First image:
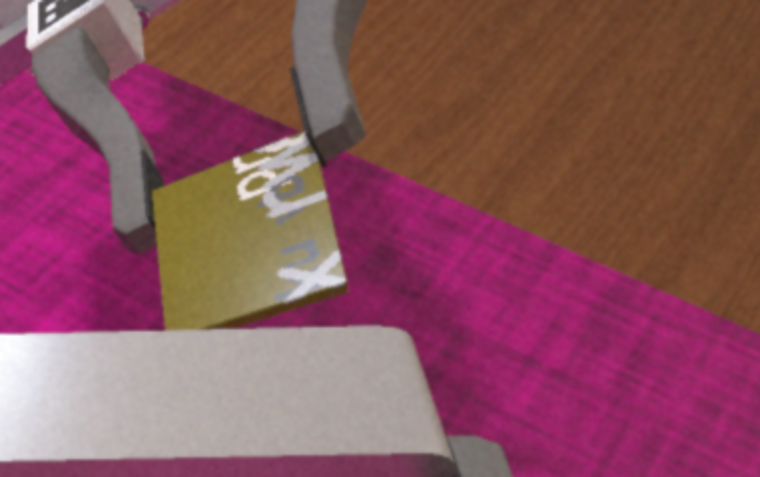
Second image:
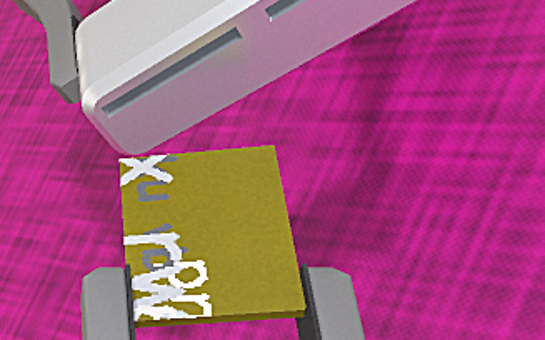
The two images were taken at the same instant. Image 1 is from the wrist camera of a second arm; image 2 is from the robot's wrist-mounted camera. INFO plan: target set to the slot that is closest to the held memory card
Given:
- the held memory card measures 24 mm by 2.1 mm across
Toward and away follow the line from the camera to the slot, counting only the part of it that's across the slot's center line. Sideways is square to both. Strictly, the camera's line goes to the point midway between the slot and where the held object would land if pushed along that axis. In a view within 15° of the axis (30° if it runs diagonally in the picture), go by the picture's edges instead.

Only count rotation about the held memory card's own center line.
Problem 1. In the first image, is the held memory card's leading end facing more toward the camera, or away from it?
toward
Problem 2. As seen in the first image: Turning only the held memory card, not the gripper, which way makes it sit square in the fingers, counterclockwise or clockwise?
counterclockwise
